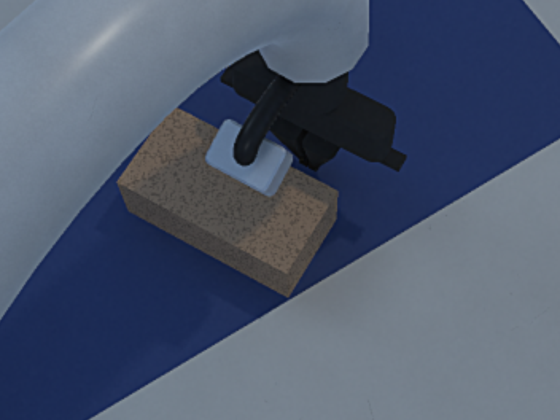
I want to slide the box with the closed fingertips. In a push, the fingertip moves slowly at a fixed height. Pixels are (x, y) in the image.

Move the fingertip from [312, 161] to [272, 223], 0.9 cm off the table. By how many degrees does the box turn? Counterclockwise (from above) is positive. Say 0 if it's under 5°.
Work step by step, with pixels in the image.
In the image, it goes mostly down.
The center of mass is at [229, 201]. Projected to the push's height, it's at [231, 210].
The push's line passes right of the center of mass.
Pushing down, right of the center of mass, turns it clockwise.
Answer: -24
